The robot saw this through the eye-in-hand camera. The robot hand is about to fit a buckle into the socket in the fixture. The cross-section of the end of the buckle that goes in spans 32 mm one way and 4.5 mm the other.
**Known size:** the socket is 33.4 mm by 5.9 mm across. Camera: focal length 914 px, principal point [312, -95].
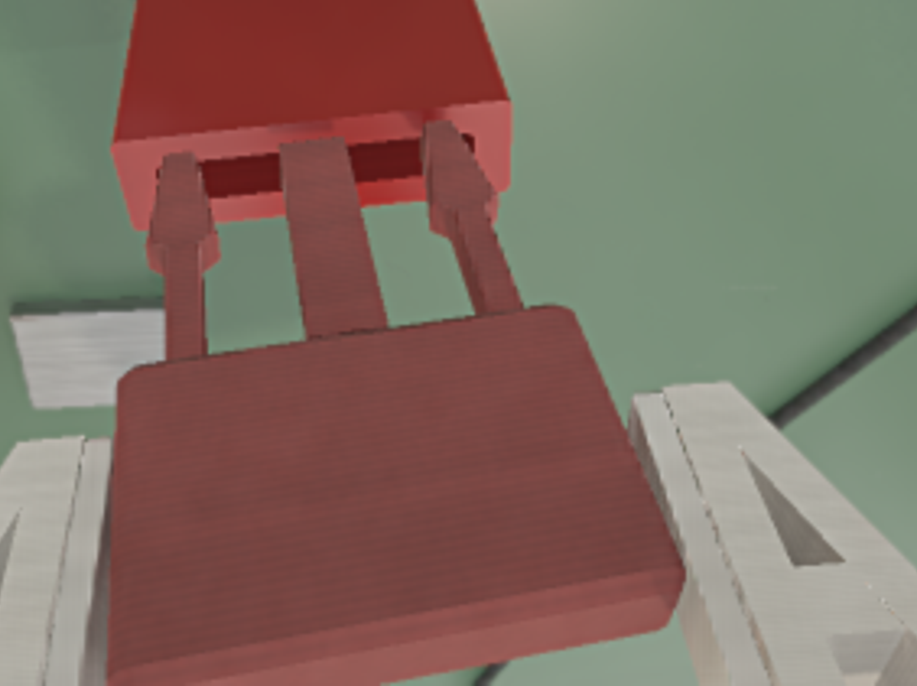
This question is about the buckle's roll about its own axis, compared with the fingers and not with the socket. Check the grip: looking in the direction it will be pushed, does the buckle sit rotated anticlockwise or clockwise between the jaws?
It sits rotated clockwise between the jaws.

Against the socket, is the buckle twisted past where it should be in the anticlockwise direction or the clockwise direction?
clockwise

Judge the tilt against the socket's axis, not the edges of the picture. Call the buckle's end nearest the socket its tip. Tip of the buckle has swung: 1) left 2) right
1

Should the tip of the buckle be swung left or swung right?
It should be swung right.

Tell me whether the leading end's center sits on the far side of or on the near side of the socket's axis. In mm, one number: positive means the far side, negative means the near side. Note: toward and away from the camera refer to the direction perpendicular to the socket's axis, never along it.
-5.6

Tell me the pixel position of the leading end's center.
[310, 152]

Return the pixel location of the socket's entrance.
[316, 168]

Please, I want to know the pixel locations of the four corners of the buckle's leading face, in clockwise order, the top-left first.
[161, 154], [453, 118], [451, 151], [166, 186]

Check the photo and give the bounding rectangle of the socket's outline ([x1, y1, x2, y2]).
[153, 131, 474, 204]

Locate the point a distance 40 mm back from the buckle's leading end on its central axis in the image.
[405, 634]

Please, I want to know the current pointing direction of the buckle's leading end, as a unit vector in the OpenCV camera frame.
[-0.15, -0.52, 0.84]

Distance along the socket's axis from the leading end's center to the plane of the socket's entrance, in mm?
3.1 mm

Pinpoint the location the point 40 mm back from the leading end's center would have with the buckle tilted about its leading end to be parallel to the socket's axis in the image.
[349, 640]

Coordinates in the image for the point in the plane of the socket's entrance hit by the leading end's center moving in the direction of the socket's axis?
[309, 129]
